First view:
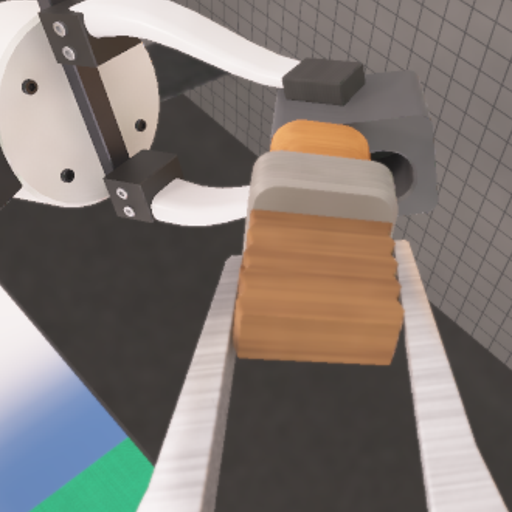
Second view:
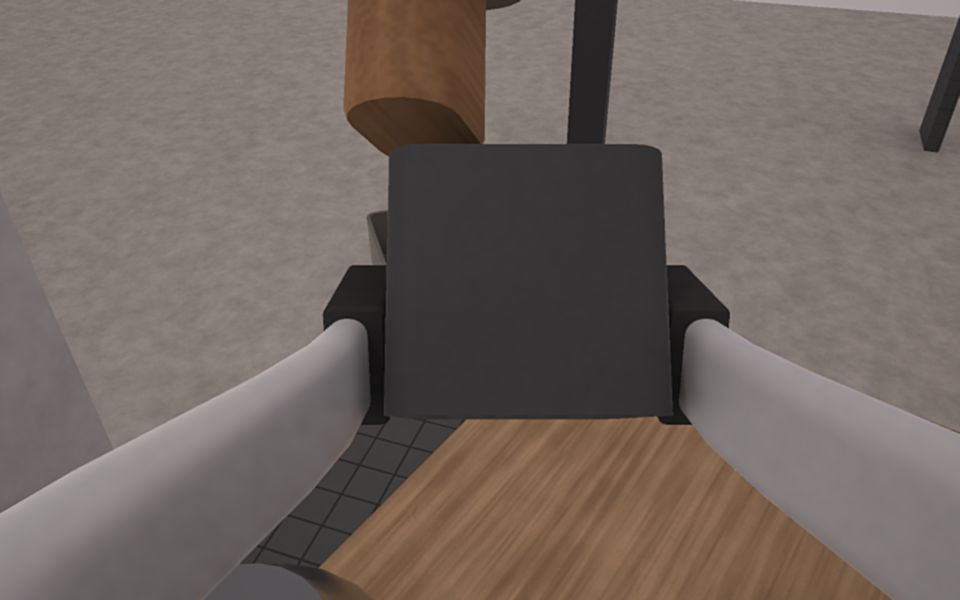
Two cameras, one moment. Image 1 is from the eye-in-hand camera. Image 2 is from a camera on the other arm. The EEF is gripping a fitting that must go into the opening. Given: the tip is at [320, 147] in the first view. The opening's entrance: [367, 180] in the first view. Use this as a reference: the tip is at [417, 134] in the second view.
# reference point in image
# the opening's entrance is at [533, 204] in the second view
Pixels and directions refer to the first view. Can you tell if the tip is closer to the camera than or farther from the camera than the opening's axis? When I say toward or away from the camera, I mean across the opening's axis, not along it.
closer
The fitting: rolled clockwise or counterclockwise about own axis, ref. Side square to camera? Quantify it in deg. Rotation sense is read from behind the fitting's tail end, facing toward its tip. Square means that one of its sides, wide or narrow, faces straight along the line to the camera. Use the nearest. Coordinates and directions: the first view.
clockwise, 7 degrees
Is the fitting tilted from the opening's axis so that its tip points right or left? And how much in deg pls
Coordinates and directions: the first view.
0 degrees
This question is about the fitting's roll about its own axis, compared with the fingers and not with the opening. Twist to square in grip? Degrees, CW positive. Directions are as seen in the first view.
-13°
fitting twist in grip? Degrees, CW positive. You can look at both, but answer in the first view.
+13°
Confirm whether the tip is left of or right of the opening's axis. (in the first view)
left
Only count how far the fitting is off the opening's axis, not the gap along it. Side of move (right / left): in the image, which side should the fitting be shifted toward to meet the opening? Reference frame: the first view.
Right
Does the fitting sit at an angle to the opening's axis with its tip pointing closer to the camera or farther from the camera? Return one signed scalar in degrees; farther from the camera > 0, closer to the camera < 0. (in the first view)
-1
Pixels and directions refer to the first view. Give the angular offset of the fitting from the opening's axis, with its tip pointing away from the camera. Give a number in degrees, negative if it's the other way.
-1
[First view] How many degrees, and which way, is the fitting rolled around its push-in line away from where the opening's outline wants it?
16° clockwise.
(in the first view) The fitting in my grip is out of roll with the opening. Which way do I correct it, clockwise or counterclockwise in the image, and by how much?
Counterclockwise, by 16°.
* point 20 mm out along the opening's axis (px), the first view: [371, 222]
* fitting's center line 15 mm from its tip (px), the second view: [419, 31]
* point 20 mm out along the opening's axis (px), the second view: [532, 77]
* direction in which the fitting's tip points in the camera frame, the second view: [-0.01, 0.99, -0.16]
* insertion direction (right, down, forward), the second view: [0.00, 0.99, -0.16]
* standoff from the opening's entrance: 6.6 mm
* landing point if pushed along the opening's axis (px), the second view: [416, 181]
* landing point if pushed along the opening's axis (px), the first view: [320, 135]
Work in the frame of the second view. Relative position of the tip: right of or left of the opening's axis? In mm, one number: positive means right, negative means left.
-16.4
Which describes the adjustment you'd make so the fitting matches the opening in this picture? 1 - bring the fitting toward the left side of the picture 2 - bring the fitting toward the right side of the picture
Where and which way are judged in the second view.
2
